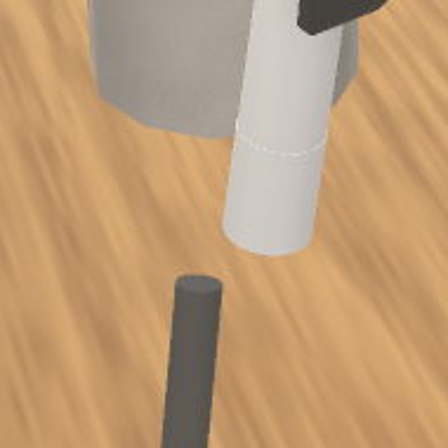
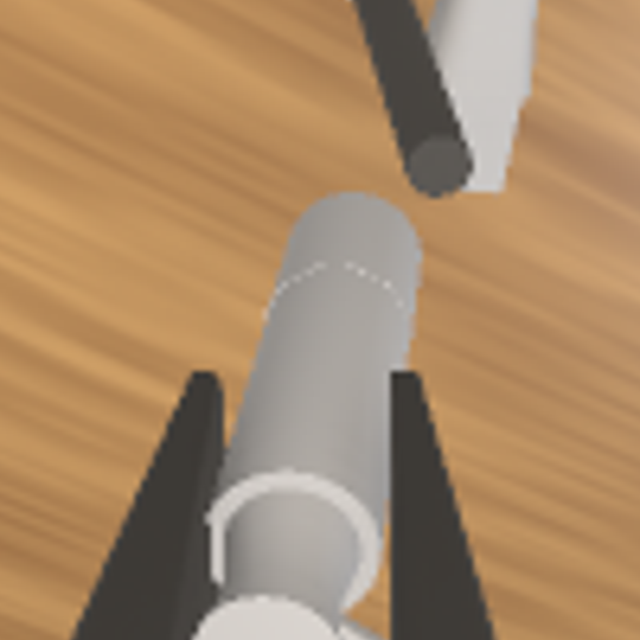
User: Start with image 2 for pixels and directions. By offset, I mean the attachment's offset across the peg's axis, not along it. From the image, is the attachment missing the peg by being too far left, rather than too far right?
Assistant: Yes
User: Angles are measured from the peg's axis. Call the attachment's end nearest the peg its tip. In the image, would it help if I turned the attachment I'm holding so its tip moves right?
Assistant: No
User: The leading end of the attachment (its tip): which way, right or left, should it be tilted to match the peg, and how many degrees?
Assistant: Left, 9°
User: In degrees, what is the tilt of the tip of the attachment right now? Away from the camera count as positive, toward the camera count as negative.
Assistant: +11°
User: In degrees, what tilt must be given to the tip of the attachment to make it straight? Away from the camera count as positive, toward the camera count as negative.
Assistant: -11°
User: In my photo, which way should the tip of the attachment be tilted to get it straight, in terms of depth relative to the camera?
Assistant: Toward the camera
